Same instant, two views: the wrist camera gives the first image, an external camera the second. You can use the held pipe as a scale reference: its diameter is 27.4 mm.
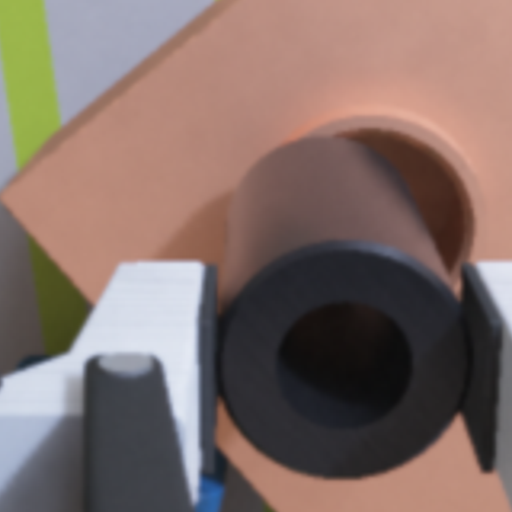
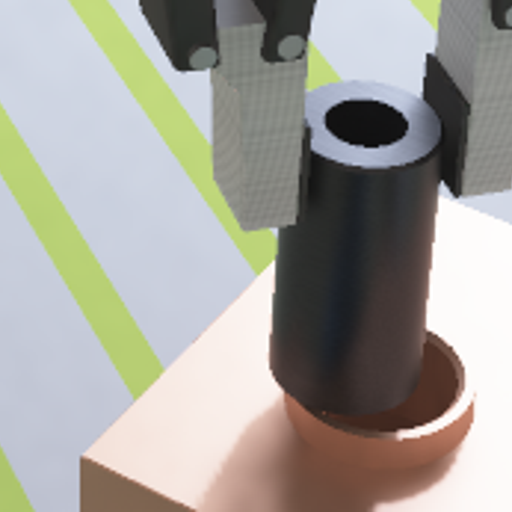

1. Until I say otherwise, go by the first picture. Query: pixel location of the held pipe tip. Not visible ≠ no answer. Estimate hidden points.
(321, 230)
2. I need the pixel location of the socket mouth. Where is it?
(368, 231)
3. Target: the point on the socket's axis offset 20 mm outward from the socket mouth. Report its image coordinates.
(373, 276)
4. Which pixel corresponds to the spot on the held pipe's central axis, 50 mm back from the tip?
(343, 359)
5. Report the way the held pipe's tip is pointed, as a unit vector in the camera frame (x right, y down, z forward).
[0.00, -0.32, 0.95]
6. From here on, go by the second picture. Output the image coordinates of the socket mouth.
(381, 372)
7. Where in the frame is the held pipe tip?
(344, 364)
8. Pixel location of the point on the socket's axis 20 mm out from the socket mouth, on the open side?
(385, 285)
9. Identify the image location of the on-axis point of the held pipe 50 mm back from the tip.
(365, 132)
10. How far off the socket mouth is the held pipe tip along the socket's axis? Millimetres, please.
2.9 mm
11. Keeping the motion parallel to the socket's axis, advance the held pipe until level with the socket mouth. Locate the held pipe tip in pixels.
(343, 376)
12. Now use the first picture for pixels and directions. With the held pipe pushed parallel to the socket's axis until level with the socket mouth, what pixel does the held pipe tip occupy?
(322, 224)
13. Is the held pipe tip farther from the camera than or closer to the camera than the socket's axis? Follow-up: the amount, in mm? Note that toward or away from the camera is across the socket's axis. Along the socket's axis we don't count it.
Closer, 1.4 mm
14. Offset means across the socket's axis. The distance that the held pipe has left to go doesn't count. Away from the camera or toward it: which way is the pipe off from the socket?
toward
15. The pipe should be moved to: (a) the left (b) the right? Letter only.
b
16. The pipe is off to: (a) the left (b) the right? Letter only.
a
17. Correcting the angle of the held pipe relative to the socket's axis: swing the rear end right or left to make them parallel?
Left
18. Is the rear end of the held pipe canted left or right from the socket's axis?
Right
